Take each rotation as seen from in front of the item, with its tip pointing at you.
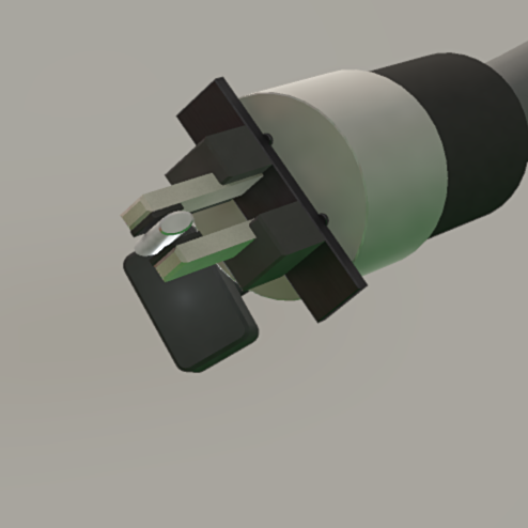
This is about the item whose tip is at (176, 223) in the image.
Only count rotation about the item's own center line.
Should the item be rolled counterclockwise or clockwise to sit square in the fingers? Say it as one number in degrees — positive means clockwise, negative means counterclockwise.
-10
